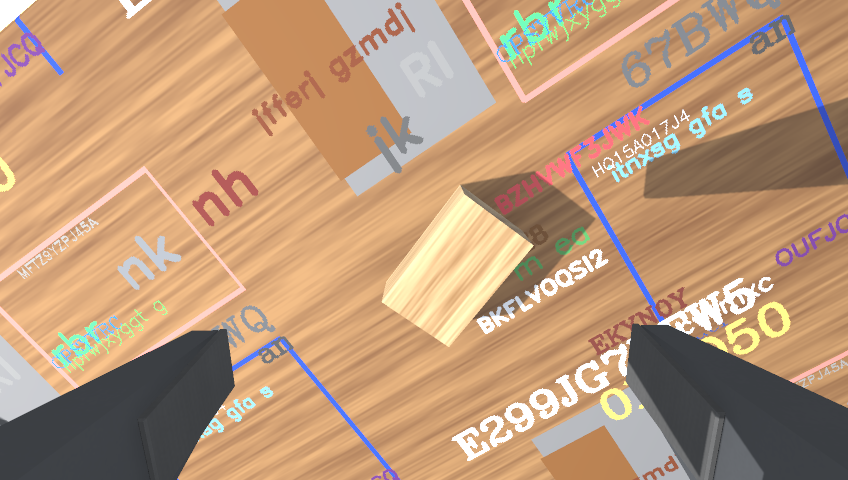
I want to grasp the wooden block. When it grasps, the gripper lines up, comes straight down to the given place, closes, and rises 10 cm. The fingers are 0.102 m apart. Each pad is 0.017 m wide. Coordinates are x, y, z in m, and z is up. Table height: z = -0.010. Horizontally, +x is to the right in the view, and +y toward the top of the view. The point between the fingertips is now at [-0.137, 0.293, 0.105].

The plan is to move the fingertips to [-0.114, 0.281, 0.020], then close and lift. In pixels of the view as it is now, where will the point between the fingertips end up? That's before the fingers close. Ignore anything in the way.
[480, 281]

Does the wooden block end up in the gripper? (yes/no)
no
